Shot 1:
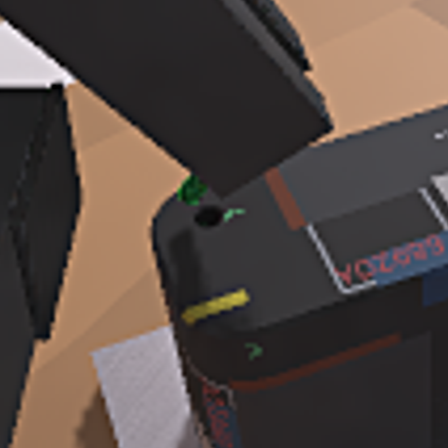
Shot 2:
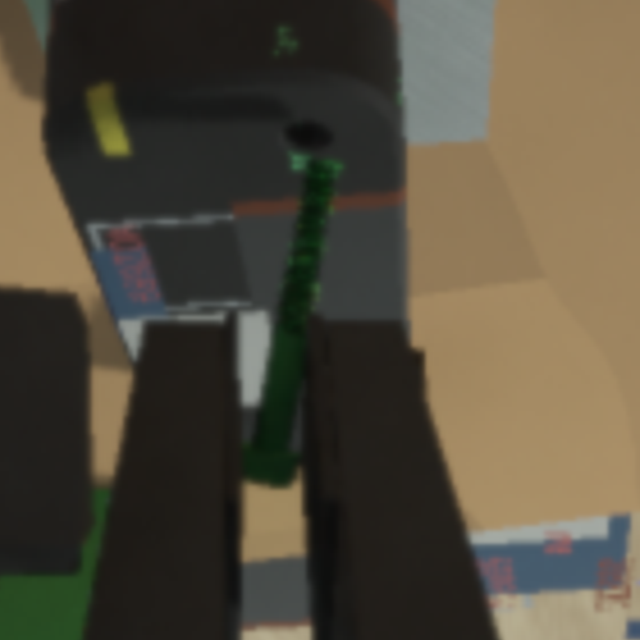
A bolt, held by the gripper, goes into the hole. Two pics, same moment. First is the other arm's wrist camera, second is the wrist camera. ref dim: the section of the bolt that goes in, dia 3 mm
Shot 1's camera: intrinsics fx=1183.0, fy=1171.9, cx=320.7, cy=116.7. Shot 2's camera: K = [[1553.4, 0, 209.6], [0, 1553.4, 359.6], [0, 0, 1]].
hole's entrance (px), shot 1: (207, 216)
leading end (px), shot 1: (187, 196)
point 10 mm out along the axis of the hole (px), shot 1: (197, 159)
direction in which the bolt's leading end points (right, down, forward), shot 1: [-0.50, 0.62, 0.61]
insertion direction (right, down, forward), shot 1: [0.06, 0.74, 0.67]
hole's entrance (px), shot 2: (305, 137)
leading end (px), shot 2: (322, 160)
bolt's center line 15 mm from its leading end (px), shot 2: (285, 363)
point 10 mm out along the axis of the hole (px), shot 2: (309, 255)
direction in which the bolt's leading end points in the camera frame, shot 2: [0.17, -0.98, -0.13]
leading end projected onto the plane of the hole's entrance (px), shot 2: (321, 122)
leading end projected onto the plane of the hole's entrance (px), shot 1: (191, 213)
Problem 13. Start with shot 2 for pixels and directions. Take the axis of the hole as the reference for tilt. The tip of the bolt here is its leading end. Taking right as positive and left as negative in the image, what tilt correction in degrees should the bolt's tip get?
-12.3°
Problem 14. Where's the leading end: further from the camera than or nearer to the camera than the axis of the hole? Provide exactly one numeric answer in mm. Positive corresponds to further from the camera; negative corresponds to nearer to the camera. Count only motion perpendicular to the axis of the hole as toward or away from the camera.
-1.8
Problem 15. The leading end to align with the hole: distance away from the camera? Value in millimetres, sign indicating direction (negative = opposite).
1.8
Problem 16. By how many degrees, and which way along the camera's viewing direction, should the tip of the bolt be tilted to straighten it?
31.5° away from the camera
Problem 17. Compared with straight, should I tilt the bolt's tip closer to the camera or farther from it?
Farther from the camera.
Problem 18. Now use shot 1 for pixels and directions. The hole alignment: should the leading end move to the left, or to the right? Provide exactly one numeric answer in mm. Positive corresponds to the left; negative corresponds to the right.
-2.0
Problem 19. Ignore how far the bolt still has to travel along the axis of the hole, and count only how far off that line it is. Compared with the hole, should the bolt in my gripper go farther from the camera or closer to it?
It should go closer to the camera.
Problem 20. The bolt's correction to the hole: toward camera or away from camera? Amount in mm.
Toward camera, 1.0 mm.
